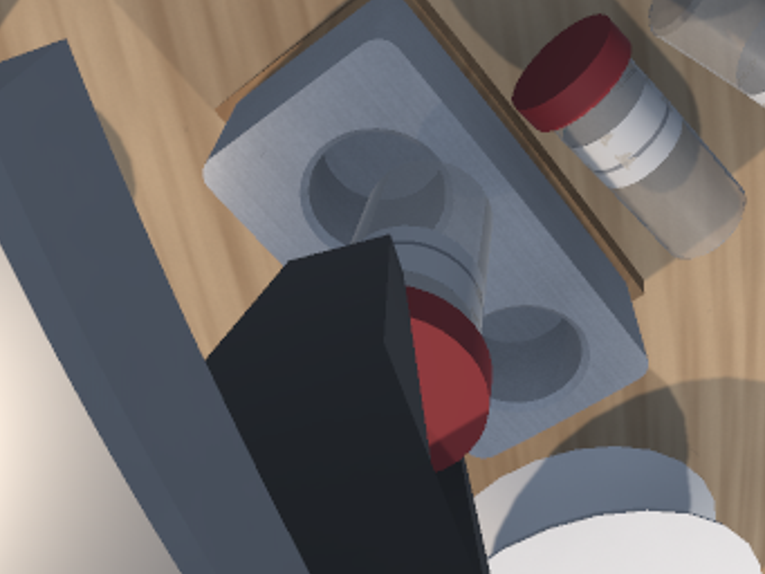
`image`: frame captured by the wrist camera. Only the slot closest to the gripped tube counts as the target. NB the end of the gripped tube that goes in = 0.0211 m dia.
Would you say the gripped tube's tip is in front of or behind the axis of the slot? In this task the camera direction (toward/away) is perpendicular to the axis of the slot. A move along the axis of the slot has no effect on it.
in front

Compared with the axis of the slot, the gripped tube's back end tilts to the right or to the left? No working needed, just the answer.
left

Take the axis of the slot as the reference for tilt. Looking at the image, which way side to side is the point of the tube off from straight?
Right

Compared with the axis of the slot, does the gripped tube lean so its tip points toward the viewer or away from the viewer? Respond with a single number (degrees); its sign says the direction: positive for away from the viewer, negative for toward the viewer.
+3

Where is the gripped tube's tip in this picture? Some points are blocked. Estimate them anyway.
[429, 216]

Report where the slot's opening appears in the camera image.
[376, 198]

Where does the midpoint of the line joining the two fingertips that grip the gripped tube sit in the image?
[382, 362]

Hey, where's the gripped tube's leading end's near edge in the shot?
[435, 164]

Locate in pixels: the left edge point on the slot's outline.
[307, 192]

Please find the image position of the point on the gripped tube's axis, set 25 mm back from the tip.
[410, 292]

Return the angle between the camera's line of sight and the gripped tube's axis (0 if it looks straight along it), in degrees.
27°

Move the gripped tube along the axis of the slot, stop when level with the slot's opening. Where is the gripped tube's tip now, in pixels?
[430, 183]

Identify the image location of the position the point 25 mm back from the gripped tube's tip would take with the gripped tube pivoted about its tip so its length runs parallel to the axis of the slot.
[426, 303]
